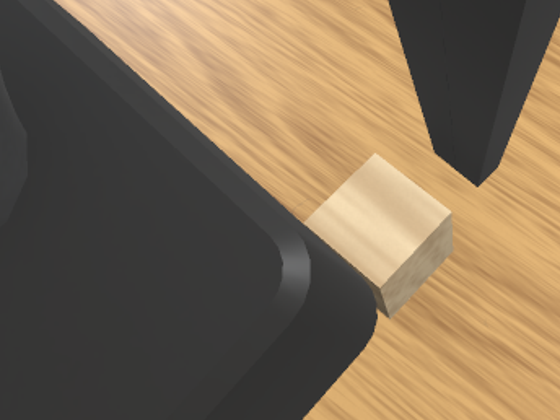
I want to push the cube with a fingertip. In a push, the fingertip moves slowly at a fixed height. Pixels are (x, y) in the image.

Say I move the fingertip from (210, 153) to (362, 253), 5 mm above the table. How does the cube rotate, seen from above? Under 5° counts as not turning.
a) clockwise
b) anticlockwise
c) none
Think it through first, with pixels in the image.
In the image, it goes mostly right.
The center of mass is at (382, 237). Projected to the push's height, it's at (385, 249).
The push's line passes below the center of mass.
Pushing right, below the center of mass, turns it counterclockwise.
Answer: b
